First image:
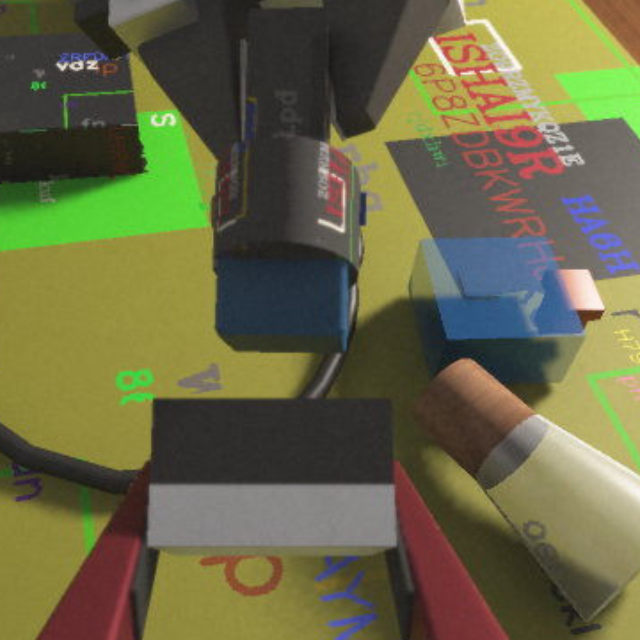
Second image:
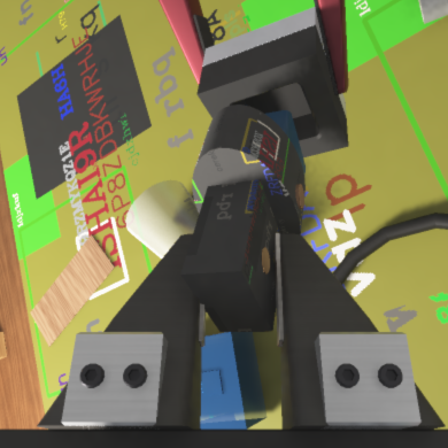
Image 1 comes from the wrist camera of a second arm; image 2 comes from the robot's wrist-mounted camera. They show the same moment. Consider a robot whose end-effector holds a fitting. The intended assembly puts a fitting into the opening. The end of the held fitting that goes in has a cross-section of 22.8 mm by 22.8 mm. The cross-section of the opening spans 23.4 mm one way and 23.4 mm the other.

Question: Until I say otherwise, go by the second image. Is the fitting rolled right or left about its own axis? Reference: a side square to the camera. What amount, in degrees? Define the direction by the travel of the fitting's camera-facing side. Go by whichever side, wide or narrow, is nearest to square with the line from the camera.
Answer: left, 26 degrees

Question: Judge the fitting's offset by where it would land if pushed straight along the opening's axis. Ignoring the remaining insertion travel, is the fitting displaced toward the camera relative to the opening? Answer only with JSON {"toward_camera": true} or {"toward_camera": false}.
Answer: {"toward_camera": true}

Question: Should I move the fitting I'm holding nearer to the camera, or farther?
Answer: I should move it farther.
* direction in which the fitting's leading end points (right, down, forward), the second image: [0.16, -0.76, 0.62]
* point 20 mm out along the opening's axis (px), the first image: [271, 319]

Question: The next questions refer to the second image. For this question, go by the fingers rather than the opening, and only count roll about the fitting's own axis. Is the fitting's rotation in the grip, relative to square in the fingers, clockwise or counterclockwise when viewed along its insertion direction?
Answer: Counterclockwise

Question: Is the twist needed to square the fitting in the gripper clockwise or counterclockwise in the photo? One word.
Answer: clockwise
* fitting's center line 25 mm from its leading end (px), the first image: [288, 213]

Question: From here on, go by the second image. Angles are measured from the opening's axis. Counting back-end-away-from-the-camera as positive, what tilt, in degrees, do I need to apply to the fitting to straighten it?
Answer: 7 degrees

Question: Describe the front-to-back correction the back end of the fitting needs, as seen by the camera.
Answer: Leaning away from the camera
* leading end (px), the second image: [263, 145]
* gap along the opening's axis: 13.7 mm
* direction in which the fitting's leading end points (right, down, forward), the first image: [-0.03, 1.00, -0.09]
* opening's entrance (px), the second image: [276, 121]
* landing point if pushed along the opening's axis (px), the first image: [284, 416]

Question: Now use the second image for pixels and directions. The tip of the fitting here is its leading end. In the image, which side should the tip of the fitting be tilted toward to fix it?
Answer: Left

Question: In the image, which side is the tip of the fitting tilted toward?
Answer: Right
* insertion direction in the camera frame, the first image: [0.00, 0.97, -0.23]
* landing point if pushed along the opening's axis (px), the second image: [265, 114]

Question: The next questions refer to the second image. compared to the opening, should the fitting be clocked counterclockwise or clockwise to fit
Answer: counterclockwise
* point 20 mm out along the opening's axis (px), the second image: [274, 166]
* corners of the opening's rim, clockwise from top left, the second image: [229, 105], [298, 83], [320, 136], [257, 153]
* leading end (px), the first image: [284, 344]
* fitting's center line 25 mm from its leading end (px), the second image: [251, 201]
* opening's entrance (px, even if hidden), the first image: [271, 421]
